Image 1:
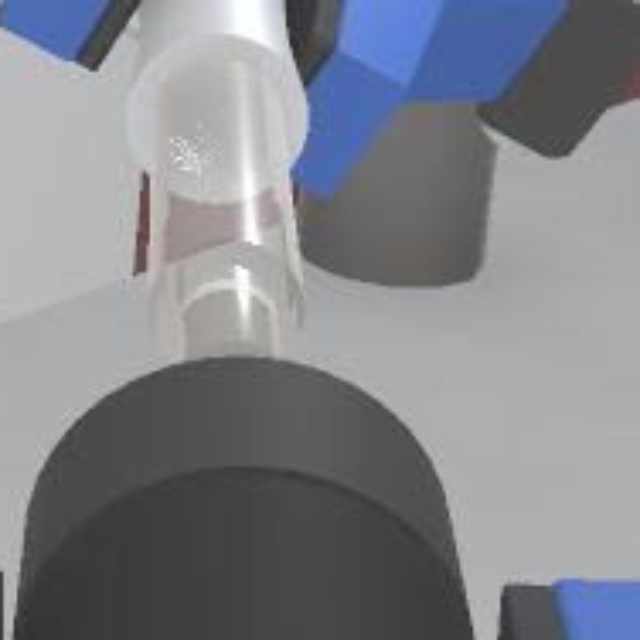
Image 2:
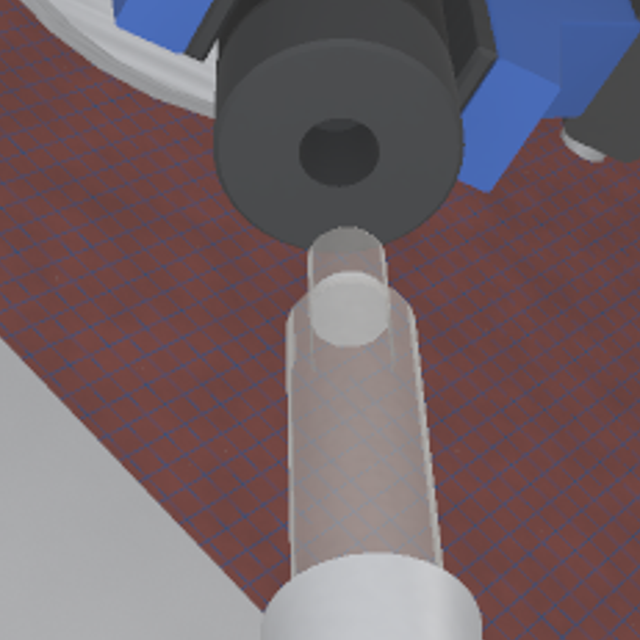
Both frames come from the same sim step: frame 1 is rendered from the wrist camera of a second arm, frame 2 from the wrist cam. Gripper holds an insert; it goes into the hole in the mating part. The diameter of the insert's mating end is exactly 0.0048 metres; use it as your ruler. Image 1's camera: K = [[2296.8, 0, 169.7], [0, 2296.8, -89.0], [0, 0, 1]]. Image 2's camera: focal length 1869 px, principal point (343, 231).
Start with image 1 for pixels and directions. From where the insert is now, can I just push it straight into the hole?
Yes. It's lined up and straight, so guide it straight in.
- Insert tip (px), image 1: (230, 387)
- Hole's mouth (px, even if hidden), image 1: (237, 542)
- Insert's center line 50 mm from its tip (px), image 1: (211, 13)
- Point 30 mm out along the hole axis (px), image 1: (223, 221)
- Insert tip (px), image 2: (346, 257)
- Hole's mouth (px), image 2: (339, 152)
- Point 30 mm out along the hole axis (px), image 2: (357, 440)
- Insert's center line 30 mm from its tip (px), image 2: (369, 608)
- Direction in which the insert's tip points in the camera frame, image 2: [-0.04, -0.56, 0.83]
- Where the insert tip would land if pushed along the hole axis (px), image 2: (339, 152)
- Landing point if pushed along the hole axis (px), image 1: (236, 541)

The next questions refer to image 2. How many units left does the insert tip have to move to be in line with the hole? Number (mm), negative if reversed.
0

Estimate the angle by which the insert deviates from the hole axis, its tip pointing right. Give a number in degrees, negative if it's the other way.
0
